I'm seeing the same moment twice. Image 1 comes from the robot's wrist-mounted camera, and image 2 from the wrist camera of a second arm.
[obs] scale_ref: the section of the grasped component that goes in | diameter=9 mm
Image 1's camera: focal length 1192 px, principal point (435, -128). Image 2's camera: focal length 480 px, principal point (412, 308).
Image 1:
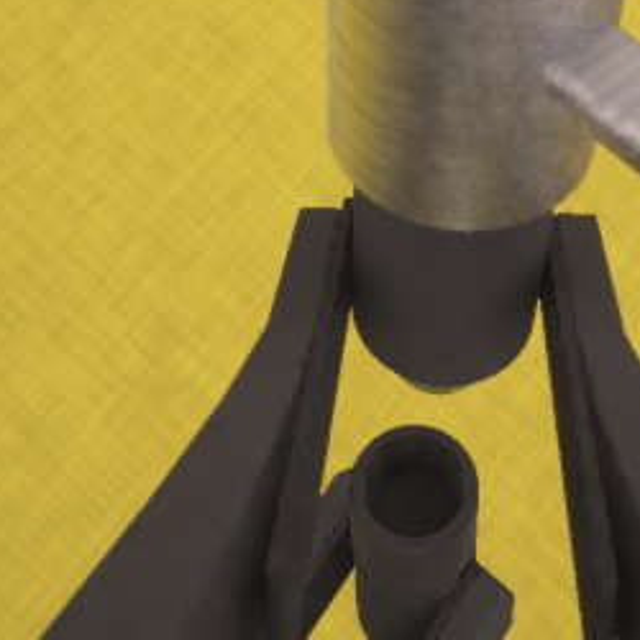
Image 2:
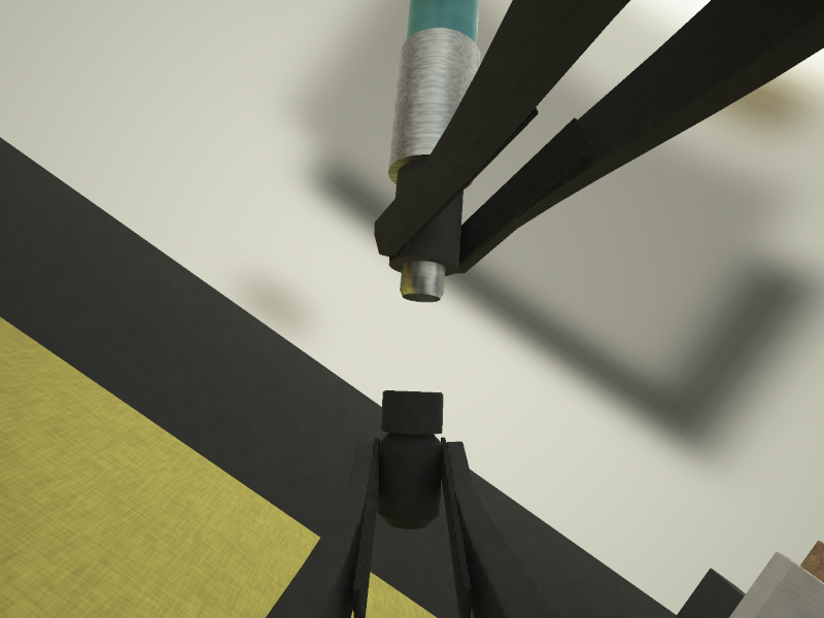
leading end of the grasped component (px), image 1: (438, 350)
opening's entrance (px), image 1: (413, 484)
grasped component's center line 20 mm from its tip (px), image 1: (454, 186)
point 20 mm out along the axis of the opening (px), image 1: (412, 353)
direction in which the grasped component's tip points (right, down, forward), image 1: [-0.06, 0.82, 0.58]
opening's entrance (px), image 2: (413, 391)
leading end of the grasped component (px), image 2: (421, 298)
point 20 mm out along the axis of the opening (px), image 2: (417, 290)
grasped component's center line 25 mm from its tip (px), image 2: (430, 184)
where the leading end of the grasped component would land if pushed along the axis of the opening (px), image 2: (417, 391)
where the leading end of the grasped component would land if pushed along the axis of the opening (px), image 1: (437, 472)
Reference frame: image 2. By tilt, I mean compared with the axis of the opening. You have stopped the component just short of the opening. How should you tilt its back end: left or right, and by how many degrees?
Left, 2°
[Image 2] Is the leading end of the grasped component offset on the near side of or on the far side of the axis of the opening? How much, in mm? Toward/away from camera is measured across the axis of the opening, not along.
far side, 2.1 mm
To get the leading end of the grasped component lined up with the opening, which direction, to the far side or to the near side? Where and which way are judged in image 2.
near side
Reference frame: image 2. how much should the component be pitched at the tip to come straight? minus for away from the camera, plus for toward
-2°
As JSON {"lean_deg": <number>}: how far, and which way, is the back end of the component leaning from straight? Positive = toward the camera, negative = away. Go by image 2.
{"lean_deg": -2}
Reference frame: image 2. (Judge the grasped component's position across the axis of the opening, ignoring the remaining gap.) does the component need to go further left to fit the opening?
yes
